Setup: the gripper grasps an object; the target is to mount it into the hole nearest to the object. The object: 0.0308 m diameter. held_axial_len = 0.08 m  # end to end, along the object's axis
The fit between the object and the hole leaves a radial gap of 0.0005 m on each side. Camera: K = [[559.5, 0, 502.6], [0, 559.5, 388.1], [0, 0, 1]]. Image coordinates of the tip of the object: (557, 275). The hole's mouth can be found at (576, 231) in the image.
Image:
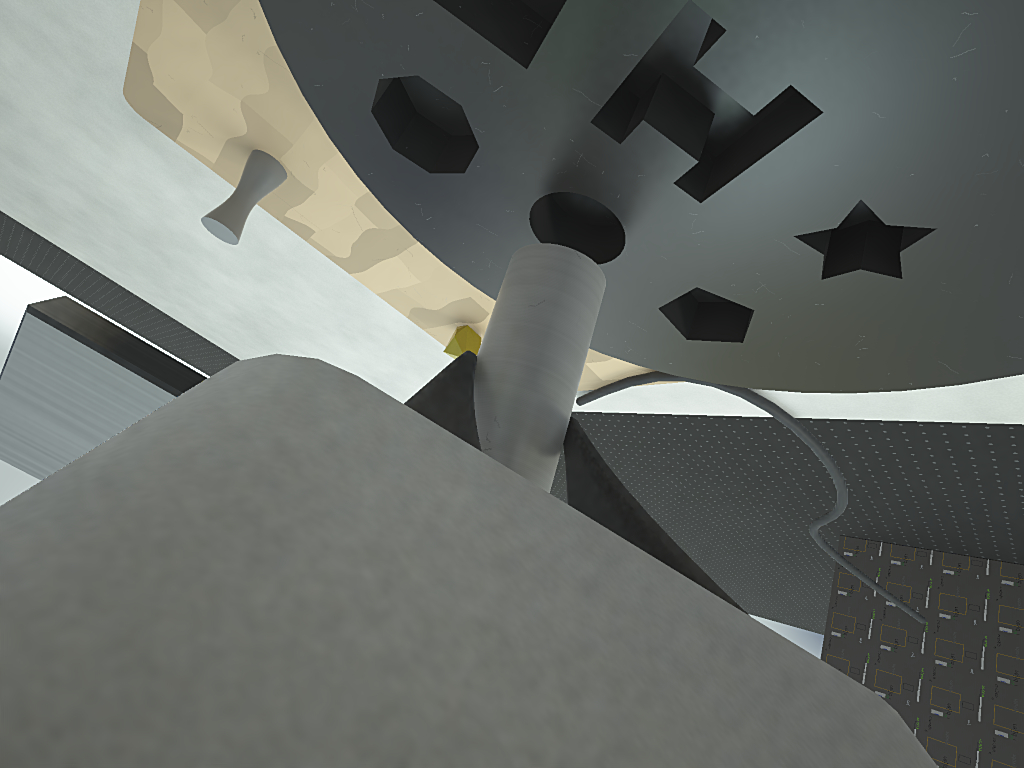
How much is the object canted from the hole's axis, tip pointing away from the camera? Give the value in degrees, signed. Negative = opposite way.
-1
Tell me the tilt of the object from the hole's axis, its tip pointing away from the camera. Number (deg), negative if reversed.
-1
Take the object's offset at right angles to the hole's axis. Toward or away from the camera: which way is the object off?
Away from the camera
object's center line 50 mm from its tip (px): (512, 421)
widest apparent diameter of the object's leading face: 98 px
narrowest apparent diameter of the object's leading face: 55 px
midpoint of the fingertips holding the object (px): (519, 391)
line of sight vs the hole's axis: 51°
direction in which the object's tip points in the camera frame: [0.29, -0.89, 0.35]
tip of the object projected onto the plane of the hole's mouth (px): (572, 239)
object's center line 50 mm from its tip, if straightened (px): (496, 414)
